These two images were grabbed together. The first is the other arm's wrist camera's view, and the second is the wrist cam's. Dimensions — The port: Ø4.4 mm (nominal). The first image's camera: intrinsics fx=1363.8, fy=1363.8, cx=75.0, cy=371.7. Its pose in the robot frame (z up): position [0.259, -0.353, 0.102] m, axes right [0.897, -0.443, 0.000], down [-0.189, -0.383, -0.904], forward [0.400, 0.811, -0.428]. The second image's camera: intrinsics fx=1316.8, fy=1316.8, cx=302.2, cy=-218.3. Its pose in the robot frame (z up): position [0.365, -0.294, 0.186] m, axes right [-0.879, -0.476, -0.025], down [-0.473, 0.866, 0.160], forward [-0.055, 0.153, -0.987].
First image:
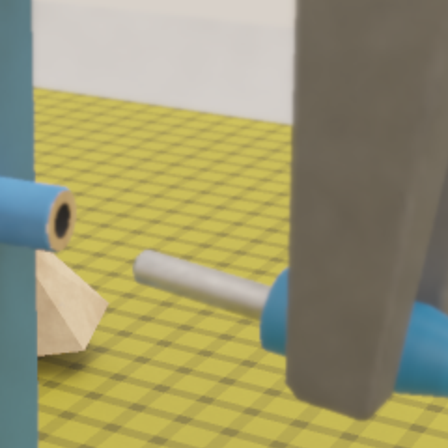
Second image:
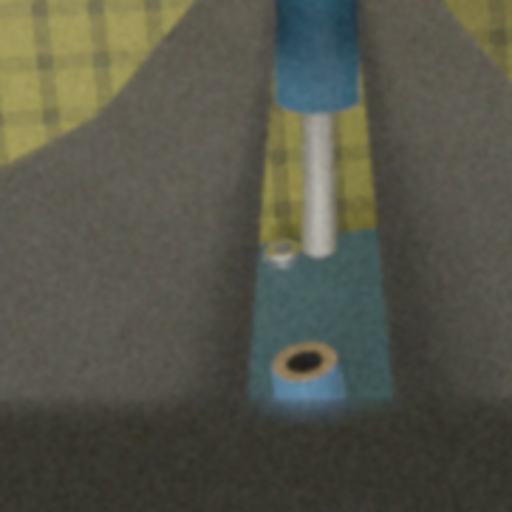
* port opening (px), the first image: [62, 220]
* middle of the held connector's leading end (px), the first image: [139, 265]
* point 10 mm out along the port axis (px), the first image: [139, 233]
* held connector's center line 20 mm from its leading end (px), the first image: [297, 314]
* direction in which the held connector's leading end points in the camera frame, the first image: [-0.82, -0.30, 0.49]
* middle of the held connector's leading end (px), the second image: [319, 252]
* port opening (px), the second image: [304, 362]
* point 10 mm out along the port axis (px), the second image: [291, 281]
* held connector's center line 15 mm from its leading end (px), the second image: [317, 125]
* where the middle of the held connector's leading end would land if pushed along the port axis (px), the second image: [333, 345]
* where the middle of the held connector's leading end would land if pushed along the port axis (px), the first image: [49, 249]

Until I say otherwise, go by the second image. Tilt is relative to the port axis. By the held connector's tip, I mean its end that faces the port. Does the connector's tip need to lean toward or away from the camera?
It needs to lean away from the camera.

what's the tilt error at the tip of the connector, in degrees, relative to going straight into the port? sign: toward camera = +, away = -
+2.8°

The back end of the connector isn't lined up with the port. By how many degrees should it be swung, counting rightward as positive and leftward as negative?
-8.0°

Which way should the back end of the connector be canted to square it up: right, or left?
It should be canted left.

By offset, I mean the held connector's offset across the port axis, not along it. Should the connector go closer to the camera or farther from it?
Closer

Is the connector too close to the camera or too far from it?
Too far

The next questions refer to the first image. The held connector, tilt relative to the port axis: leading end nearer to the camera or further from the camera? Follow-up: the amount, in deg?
further, 5.8 degrees
